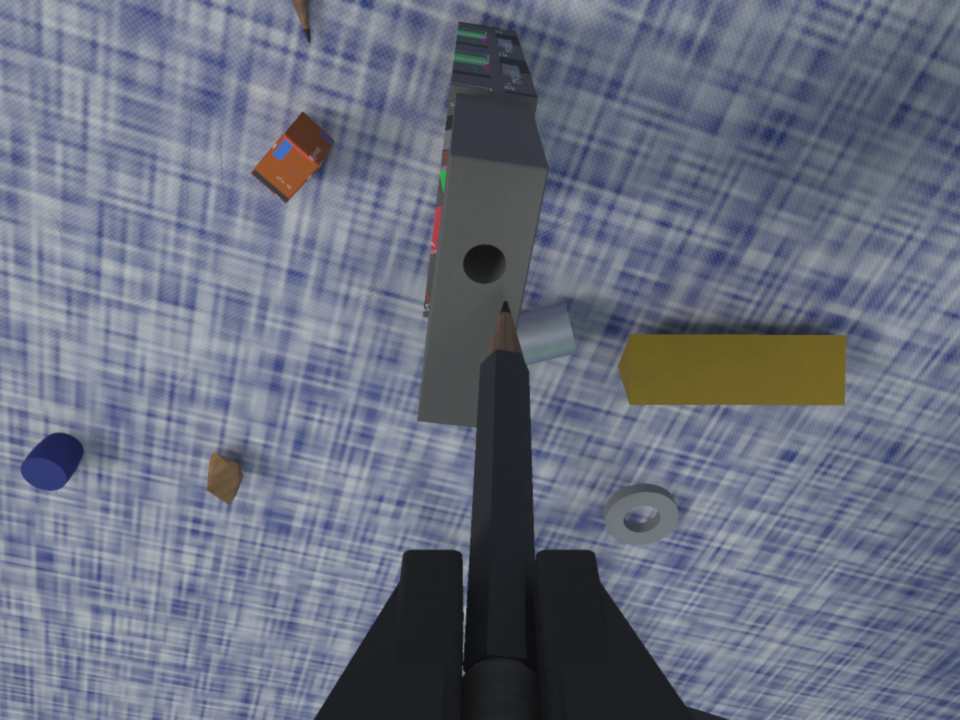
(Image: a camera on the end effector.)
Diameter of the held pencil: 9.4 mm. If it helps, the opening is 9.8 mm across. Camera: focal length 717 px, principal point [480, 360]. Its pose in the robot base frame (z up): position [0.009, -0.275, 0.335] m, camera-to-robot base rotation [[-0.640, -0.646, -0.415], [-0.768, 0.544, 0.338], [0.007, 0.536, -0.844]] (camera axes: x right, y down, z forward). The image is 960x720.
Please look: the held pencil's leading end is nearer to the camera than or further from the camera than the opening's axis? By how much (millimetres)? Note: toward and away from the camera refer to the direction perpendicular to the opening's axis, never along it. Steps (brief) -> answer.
Leading end at [505, 302], opening at [484, 264]
Gap along the axis ≈ 13.1 mm
Pushed straight in, it lands at [503, 276]
Its miss has a component of 12.8 px further from the camera
Scale that way ≈ 4.0 px/mm
Offset = 12.8 / 4.0 = 3.2 mm
So: Further, 3.2 mm
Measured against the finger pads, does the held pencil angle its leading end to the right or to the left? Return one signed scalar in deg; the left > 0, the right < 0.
-2
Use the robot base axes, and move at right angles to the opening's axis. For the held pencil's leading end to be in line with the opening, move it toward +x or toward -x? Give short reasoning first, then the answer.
Move to the right ≈ -4.1 mm, along [-0.59, -0.81, 0.00]
Move further from the camera ≈ -3.2 mm, along [-0.81, 0.59, 0.00]
x: -4.1 × -0.59 + -3.2 × -0.81 = 5.0 mm
So: +x
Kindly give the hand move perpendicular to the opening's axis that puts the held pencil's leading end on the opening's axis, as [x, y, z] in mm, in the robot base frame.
[5.0, 1.4, 0.0]
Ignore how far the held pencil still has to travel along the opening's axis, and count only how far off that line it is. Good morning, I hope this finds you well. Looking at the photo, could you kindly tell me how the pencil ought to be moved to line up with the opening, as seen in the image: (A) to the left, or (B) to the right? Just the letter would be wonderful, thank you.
A
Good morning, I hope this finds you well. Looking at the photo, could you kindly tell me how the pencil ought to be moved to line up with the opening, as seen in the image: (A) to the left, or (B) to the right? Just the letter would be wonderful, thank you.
A
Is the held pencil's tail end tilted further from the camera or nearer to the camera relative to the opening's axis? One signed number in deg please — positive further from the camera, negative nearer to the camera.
5
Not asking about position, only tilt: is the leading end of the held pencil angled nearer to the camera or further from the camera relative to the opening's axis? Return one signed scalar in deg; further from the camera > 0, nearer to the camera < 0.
-5
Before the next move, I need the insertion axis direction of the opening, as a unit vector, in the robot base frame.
[0.00, 0.00, -1.00]
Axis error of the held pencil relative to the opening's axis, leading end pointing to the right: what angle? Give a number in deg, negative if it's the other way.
3
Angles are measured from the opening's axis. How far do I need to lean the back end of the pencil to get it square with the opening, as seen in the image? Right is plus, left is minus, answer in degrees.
3°
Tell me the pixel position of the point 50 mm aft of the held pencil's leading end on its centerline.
[503, 475]
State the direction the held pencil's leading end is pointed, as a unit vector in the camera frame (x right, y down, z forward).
[0.04, -0.61, 0.79]
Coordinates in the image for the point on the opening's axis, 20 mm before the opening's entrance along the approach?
[485, 306]
